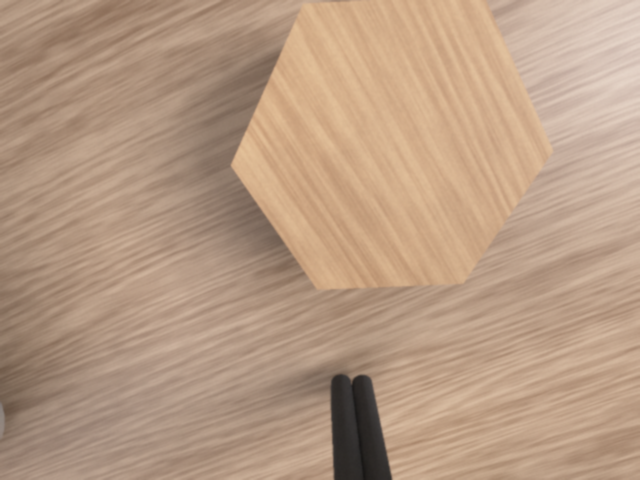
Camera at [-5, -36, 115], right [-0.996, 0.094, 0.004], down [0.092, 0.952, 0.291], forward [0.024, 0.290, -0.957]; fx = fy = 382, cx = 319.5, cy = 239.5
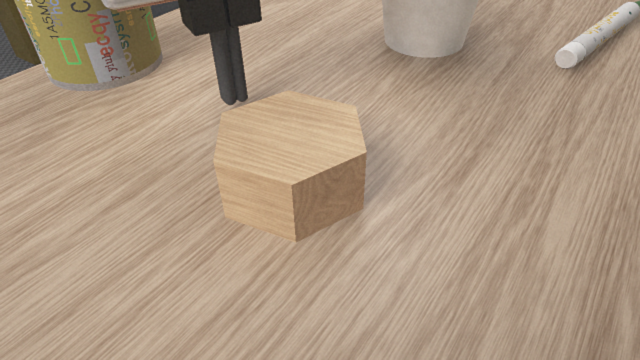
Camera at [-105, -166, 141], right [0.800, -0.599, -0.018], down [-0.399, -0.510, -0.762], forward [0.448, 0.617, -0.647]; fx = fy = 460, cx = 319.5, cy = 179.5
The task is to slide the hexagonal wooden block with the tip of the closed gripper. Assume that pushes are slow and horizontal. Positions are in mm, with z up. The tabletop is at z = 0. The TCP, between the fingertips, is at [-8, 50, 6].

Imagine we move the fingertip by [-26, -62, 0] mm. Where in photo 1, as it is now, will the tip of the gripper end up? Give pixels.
[424, 199]

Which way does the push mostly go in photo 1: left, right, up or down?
up

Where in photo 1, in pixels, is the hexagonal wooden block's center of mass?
[380, 152]

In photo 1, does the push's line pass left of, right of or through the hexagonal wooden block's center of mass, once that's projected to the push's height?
Right of it

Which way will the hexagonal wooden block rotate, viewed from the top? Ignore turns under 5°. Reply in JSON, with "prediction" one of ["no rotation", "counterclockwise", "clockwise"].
{"prediction": "counterclockwise"}
